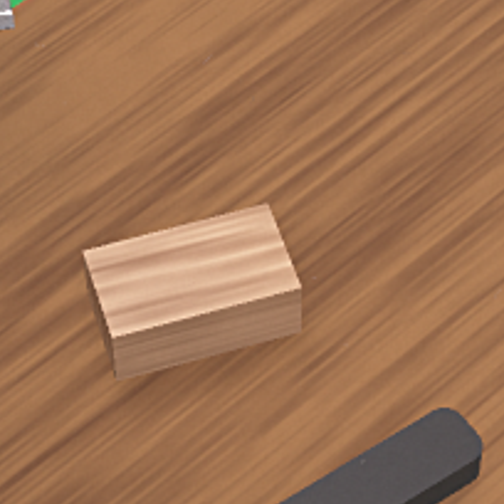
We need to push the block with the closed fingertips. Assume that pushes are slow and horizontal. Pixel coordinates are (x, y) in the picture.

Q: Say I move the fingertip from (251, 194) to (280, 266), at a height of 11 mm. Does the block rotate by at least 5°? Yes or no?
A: Yes
